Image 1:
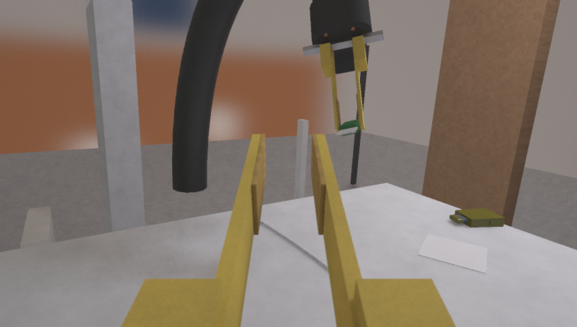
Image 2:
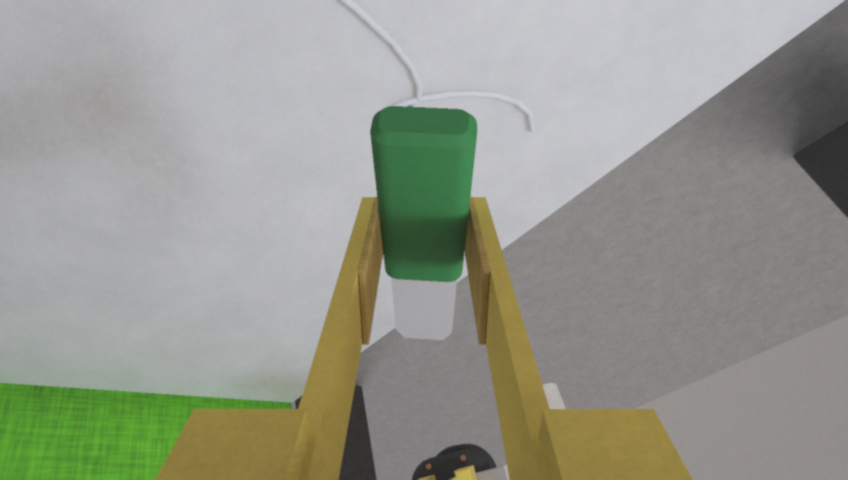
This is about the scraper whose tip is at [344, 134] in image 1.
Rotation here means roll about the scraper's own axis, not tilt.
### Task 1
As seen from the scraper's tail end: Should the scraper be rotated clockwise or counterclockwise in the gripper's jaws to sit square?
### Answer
Counterclockwise
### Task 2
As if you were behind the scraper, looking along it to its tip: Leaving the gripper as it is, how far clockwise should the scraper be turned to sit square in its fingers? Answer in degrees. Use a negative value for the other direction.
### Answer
-4.0
